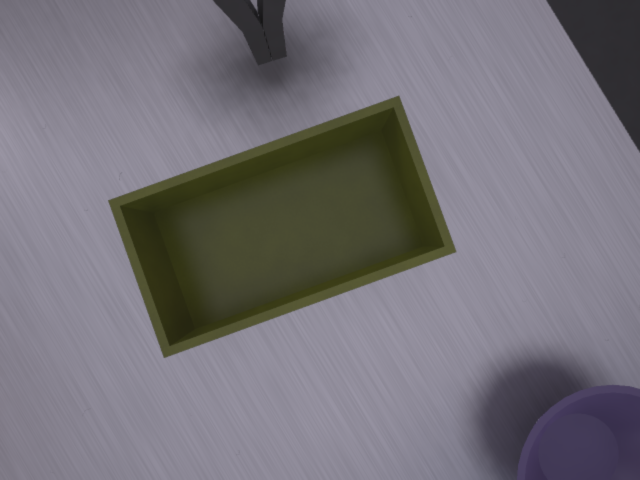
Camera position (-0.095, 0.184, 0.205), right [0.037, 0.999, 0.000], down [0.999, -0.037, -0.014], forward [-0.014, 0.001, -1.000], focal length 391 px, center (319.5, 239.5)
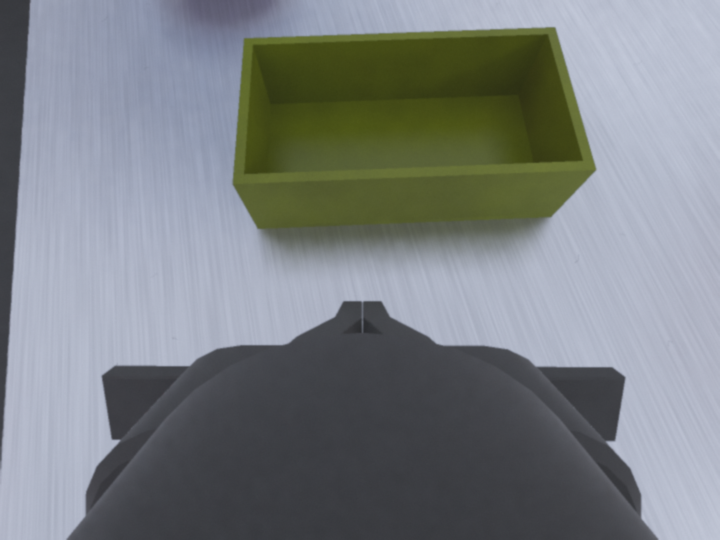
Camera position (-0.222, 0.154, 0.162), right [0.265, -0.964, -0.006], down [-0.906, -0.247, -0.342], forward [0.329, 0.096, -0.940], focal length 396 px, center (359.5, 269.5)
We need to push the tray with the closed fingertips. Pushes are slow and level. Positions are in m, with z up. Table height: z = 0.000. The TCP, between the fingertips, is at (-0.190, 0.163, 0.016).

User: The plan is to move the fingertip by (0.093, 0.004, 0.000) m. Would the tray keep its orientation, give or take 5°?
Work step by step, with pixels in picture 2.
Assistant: The push goes from (362, 320) to (407, 122).
In picture 2, it goes mostly up.
The center of mass is at (401, 138).
The push's line passes through the center of mass.
Pushing up, through the center of mass, slides it with almost no turn.
Answer: Yes.
